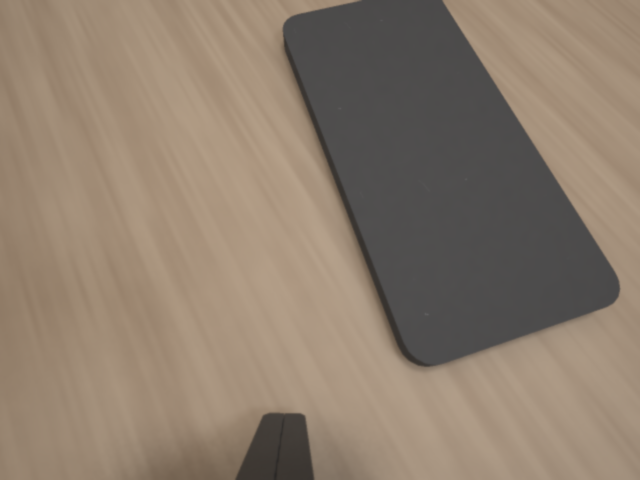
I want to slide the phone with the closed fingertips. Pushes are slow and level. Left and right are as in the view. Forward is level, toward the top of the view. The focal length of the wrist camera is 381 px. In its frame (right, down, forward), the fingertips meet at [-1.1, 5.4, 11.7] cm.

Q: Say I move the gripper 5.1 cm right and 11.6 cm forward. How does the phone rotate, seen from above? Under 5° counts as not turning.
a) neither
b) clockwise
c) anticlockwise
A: a
